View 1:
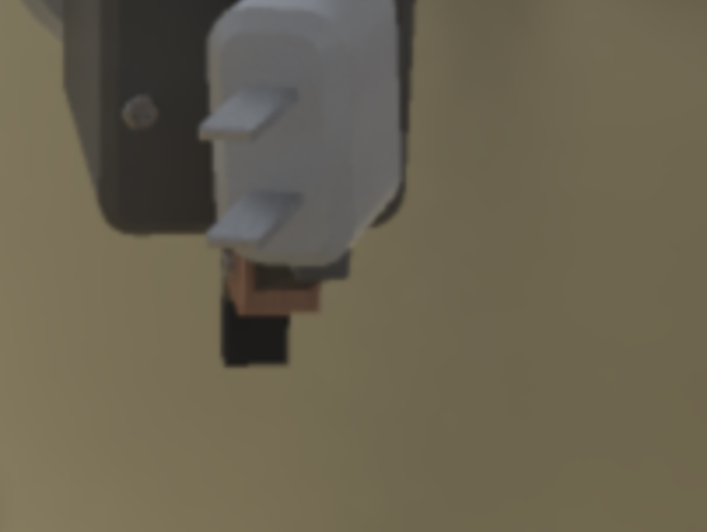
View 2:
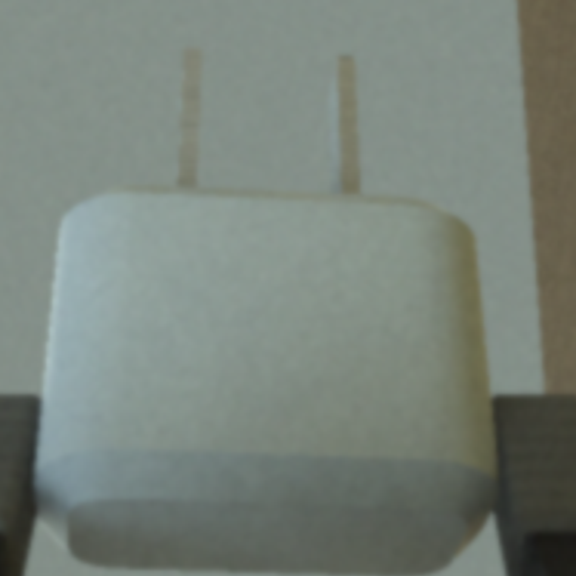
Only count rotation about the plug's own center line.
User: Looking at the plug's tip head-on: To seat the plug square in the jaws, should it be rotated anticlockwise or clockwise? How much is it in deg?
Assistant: Clockwise, 5 degrees

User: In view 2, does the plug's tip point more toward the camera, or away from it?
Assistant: Away
